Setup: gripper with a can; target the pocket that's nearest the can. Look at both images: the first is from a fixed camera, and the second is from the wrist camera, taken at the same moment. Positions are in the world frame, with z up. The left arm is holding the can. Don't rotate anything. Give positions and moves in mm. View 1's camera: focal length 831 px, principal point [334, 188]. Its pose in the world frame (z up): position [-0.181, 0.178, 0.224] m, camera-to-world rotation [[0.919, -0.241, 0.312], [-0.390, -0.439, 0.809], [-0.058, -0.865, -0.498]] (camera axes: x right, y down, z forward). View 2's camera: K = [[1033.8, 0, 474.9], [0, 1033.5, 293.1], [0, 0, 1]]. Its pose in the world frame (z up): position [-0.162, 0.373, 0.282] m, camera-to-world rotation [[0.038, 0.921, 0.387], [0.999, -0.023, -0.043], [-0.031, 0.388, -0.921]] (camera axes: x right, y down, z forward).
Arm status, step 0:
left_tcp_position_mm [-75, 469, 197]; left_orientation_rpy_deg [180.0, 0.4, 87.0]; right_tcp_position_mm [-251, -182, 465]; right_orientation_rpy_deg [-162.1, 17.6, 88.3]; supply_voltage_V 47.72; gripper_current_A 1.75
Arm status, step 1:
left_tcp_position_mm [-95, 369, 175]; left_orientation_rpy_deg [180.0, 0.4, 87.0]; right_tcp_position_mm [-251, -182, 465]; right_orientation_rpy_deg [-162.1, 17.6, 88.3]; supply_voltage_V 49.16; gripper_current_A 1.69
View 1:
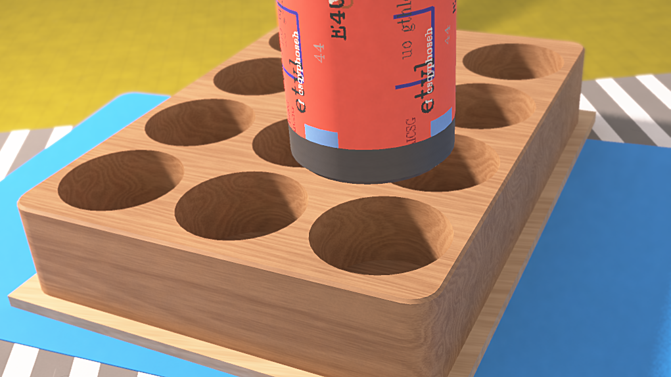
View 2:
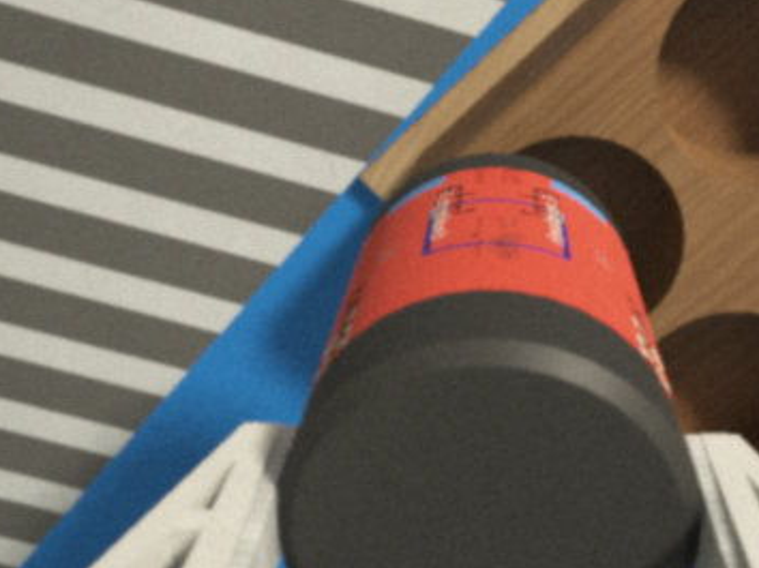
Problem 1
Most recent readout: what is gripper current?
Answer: 1.69 A
